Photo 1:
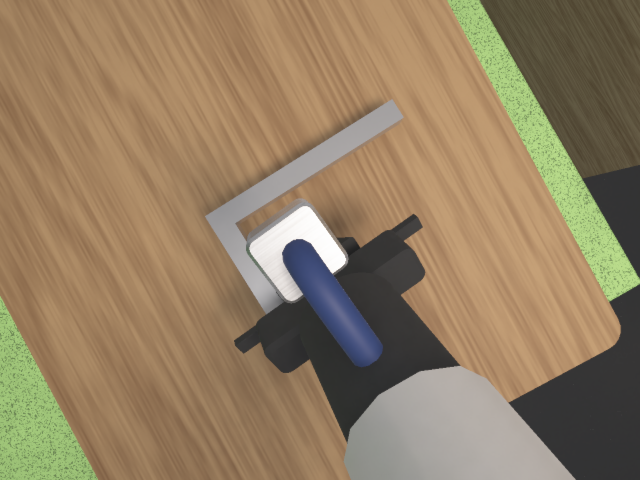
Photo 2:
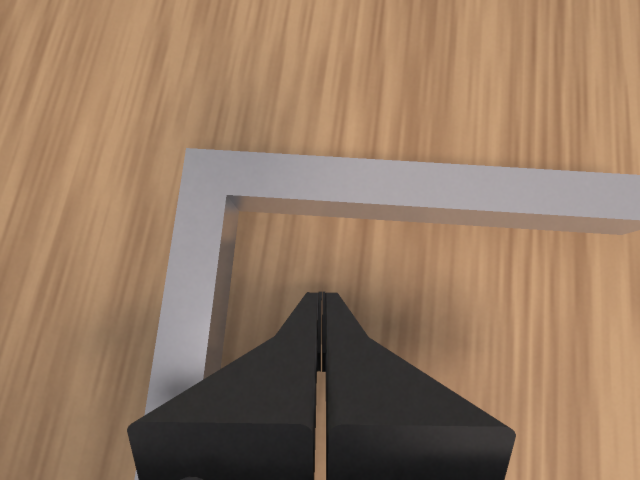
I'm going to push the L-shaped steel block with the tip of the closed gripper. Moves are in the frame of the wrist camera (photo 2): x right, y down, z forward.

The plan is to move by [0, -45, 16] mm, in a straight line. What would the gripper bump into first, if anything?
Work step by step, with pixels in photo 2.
Path of the gripper's tip: [322, 299] to [321, 167]
Height above the table: 11 mm to 5 mm
After 28 mm, a finger hits the L-shaped steel block at [324, 208].
Answer: The L-shaped steel block

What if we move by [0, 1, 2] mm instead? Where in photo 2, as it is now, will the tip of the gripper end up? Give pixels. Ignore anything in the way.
[322, 302]

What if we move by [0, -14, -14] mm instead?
[322, 256]

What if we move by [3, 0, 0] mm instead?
[330, 299]

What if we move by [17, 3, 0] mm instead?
[376, 310]

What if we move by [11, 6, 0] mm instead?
[358, 317]
